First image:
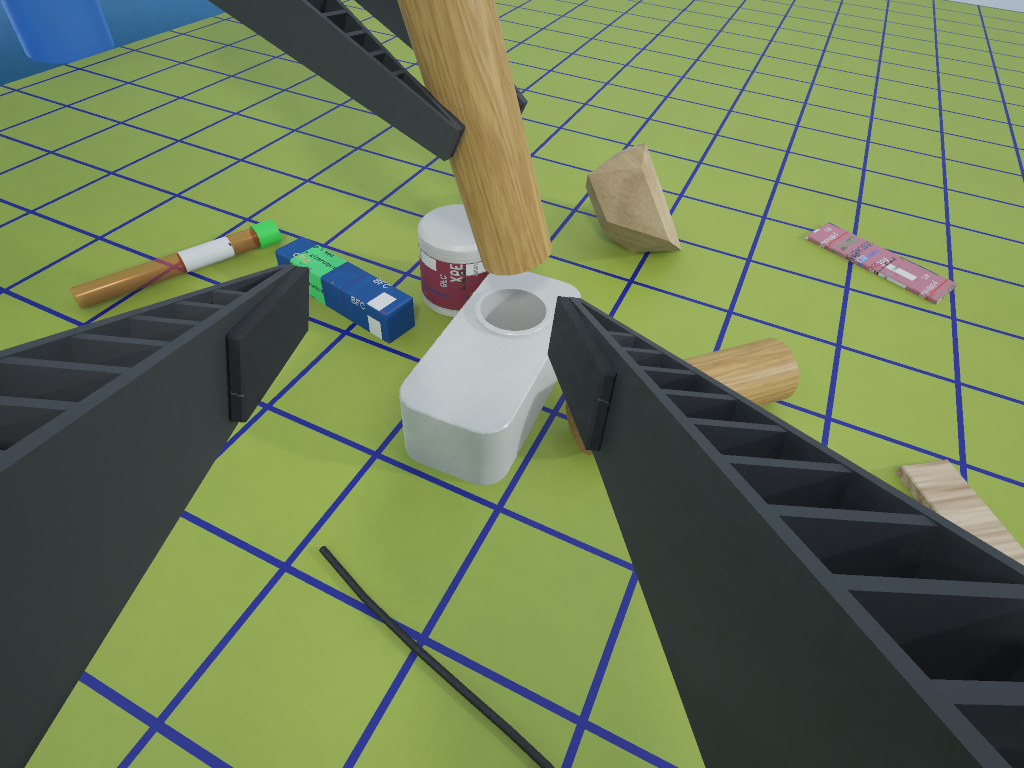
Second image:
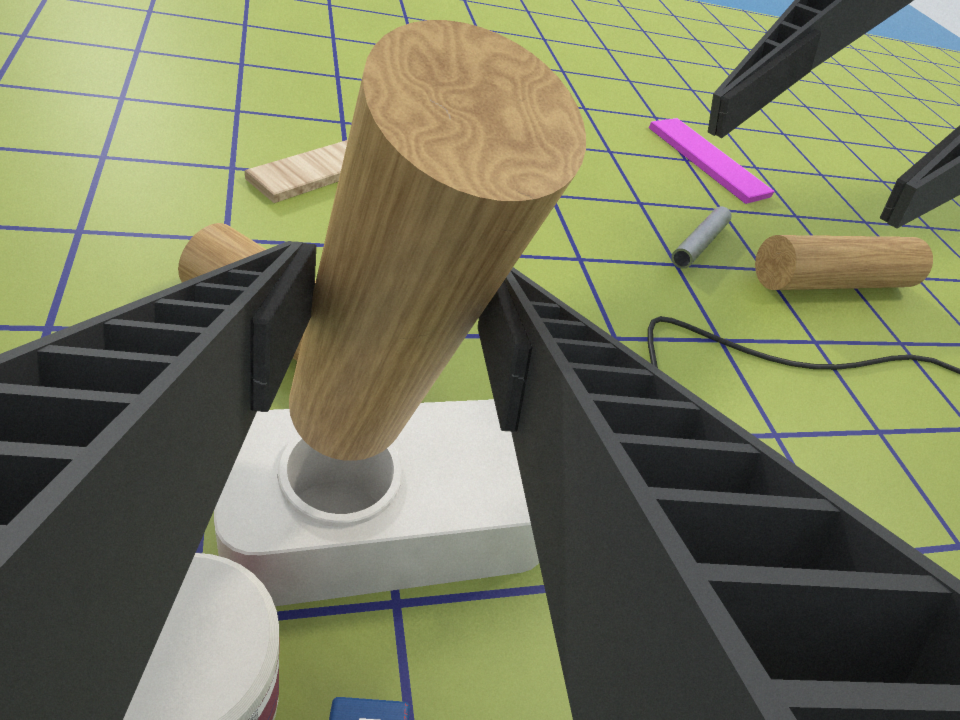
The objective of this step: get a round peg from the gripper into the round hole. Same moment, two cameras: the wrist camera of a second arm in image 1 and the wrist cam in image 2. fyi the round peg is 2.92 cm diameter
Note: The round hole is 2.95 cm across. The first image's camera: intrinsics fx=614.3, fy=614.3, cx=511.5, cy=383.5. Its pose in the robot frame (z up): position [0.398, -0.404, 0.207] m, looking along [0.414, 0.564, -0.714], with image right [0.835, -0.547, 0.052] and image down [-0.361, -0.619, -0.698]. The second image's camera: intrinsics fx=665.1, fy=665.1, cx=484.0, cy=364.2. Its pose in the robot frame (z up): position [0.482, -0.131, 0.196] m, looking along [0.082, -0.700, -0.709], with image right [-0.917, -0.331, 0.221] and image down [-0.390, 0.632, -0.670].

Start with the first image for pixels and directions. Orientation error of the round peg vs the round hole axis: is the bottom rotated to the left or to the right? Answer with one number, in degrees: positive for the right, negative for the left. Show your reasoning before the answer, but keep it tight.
Bottom at x=516, y=255
50 mm back along its center line: x=483, y=135
If it were straight, that would be at x=525, y=134
The difference has a component of 41.7 px to the left
At about 2.82 px/mm, that's 41.7 / 2.82 = 14.8 mm
Its rear end leans asin(14.8 / 50) = 17° that way, so its bottom points to the right
So: 17

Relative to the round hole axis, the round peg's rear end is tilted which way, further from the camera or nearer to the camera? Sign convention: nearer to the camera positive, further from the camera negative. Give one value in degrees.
-3
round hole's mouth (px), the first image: x=513, y=309
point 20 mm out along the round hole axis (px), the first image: x=515, y=271
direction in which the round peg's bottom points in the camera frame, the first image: [0.24, 0.72, 0.65]
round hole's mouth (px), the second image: x=341, y=467
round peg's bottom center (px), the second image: x=349, y=404
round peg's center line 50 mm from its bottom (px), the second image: x=392, y=305
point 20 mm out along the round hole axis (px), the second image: x=346, y=424
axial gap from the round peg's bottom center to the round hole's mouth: 28.2 mm
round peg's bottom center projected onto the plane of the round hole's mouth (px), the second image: x=341, y=467
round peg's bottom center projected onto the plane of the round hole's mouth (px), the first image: x=513, y=309
